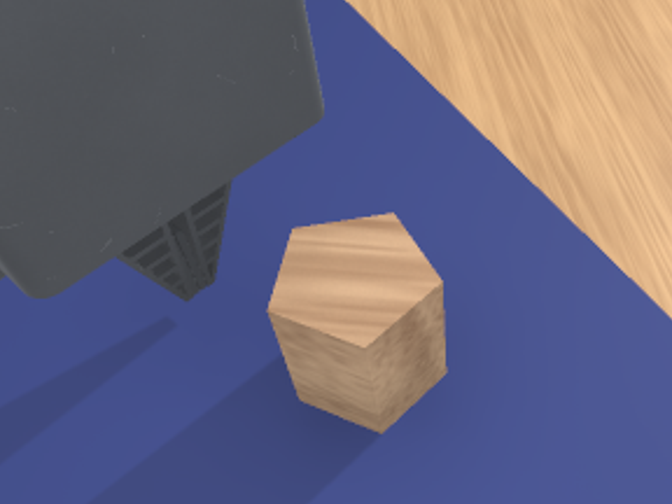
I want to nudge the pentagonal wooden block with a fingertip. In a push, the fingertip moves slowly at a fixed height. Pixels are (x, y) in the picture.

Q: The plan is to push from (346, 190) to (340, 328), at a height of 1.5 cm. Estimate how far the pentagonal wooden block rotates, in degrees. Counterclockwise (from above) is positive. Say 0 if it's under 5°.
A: 36
